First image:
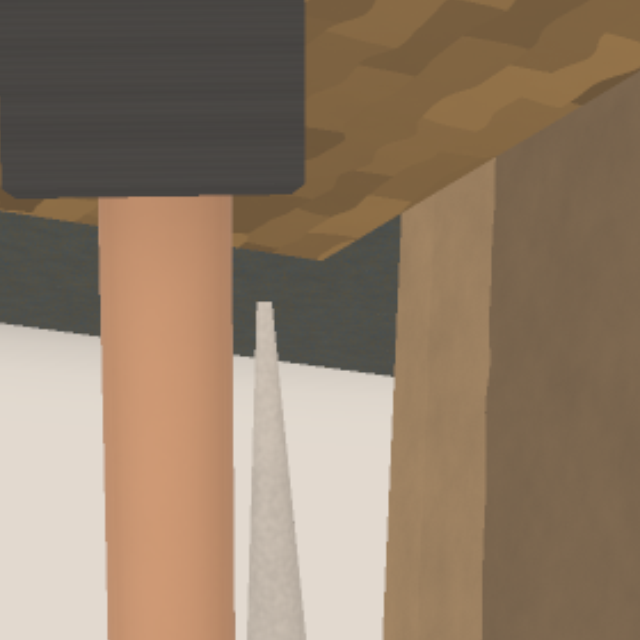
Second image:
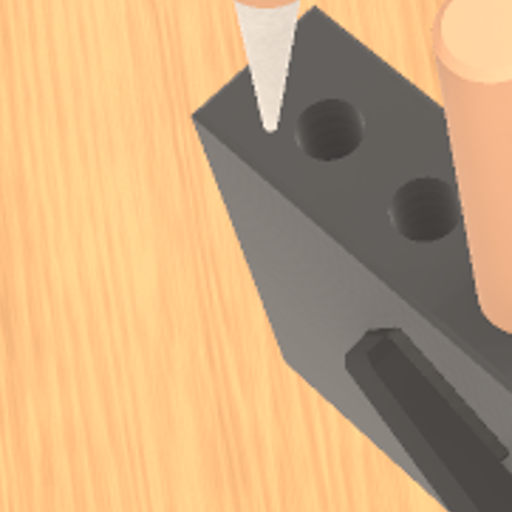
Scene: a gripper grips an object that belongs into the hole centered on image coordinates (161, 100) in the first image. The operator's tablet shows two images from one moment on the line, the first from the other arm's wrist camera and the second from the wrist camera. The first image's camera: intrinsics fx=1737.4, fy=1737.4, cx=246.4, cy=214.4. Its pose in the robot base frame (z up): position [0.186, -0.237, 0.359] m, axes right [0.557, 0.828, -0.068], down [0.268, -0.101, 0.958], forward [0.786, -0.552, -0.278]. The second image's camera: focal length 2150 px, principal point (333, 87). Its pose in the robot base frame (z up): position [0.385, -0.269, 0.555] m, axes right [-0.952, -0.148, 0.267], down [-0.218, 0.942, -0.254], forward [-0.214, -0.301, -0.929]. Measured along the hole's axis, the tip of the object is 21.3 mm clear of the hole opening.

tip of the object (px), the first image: (264, 301)
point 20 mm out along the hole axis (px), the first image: (164, 280)
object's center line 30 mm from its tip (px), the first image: (274, 581)
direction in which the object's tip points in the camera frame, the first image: [-0.04, -1.00, 0.04]
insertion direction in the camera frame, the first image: [-0.01, -0.98, -0.19]
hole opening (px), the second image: (329, 129)
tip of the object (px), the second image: (270, 125)
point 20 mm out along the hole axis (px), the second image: (307, 48)
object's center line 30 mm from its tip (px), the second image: (268, 29)
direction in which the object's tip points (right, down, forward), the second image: [-0.02, 0.35, 0.94]
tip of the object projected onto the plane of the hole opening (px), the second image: (296, 207)
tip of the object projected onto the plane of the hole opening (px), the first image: (263, 105)
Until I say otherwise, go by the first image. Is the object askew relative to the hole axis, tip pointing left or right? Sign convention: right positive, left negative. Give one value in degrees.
-1
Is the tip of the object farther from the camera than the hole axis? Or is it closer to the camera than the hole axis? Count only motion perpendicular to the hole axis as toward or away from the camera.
closer
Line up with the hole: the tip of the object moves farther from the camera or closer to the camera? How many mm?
farther, 4.6 mm
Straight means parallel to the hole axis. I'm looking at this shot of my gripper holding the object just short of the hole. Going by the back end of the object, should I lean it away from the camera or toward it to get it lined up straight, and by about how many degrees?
Away from the camera, 13°
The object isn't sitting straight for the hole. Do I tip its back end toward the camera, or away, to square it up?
Away
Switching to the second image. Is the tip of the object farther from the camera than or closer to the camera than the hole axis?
closer
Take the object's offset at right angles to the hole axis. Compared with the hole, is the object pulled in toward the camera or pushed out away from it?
Pulled in
